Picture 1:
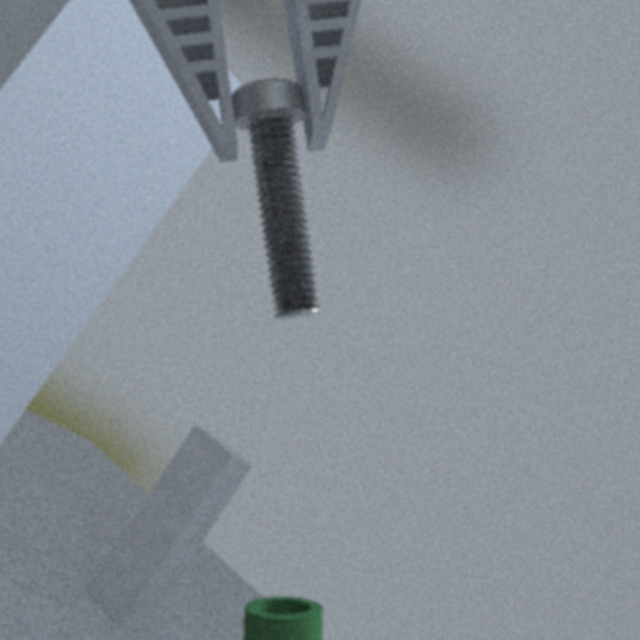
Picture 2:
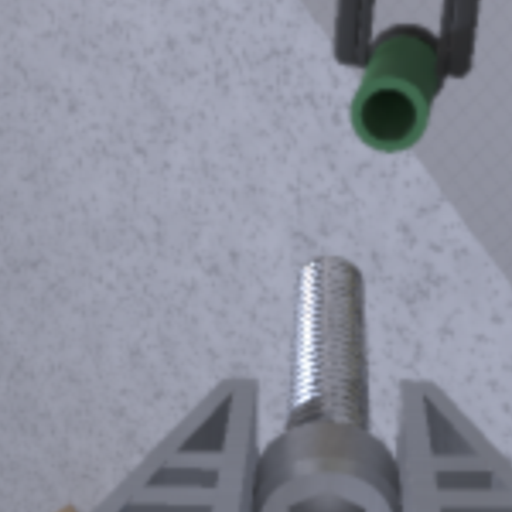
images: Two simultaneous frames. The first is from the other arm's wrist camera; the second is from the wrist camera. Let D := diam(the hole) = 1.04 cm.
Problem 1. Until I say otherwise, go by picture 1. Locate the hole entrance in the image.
(283, 606)
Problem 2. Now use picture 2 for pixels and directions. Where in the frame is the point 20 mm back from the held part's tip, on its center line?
(328, 365)
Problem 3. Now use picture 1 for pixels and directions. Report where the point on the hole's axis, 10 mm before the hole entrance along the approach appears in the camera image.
(284, 550)
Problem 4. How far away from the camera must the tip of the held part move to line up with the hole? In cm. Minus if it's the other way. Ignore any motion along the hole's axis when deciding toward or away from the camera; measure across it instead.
-0.77
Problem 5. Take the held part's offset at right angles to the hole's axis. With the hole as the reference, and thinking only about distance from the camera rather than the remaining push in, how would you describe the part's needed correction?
Closer to the camera
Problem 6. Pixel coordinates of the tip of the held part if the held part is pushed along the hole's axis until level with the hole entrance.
(293, 595)
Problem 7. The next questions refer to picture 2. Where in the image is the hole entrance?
(388, 115)
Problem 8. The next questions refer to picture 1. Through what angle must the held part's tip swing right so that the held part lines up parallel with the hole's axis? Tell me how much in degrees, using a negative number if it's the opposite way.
-8.9
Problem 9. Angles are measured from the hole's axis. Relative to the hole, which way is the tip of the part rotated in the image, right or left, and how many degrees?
Right, 8.9 degrees
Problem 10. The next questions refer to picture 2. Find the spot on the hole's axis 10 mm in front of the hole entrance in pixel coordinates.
(382, 133)
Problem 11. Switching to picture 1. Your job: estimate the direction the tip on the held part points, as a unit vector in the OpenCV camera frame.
[0.14, 0.97, -0.18]
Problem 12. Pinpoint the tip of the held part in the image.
(297, 315)
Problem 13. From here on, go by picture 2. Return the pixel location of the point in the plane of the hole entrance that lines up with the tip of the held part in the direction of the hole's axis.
(375, 153)
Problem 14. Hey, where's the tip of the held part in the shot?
(329, 284)
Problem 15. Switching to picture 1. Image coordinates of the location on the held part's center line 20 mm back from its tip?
(284, 219)
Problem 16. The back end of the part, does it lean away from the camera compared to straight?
Yes
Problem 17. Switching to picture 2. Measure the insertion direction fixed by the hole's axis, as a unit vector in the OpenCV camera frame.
[0.15, -0.38, 0.91]
